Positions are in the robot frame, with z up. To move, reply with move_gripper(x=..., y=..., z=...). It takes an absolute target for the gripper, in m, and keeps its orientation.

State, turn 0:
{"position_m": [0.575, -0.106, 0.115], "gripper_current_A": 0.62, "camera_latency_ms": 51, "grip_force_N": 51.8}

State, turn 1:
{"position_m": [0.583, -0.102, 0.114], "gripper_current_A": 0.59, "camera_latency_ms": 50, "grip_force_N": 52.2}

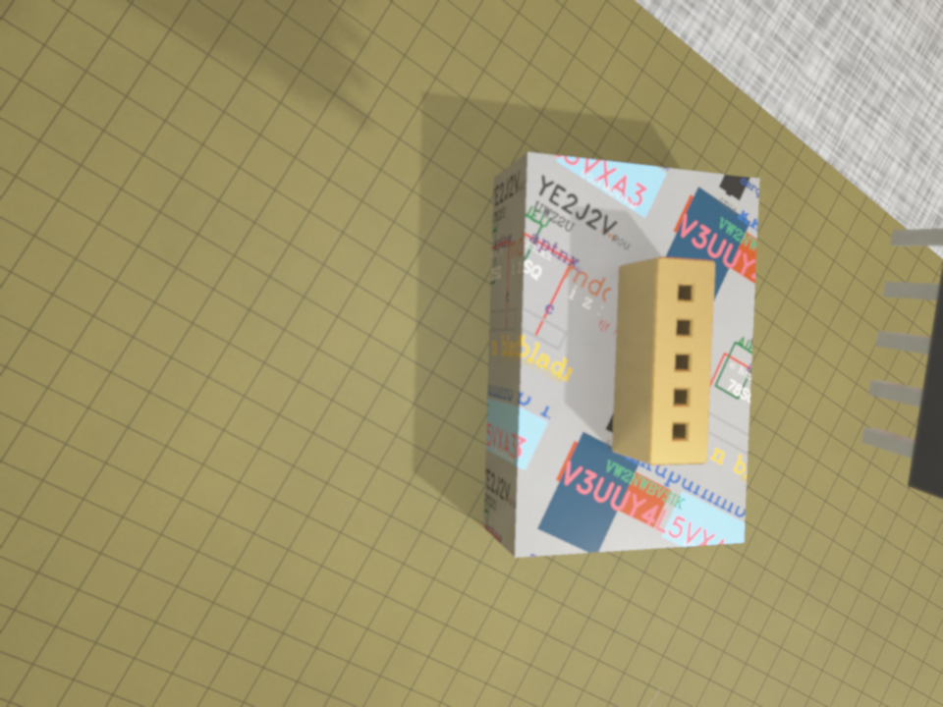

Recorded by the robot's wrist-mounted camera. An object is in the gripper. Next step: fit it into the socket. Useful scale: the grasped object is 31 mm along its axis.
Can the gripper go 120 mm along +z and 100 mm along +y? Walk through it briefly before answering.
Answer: Now at [0.583, -0.102, 0.114]
Move by [0.000, 0.100, 0.120]
x: 0.583 + 0.000 = 0.583
y: -0.102 + 0.100 = -0.002
z: 0.114 + 0.120 = 0.234
So: move_gripper(x=0.583, y=-0.002, z=0.234)
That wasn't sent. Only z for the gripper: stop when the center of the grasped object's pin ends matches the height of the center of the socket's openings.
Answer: move_gripper(x=0.583, y=-0.102, z=0.067)
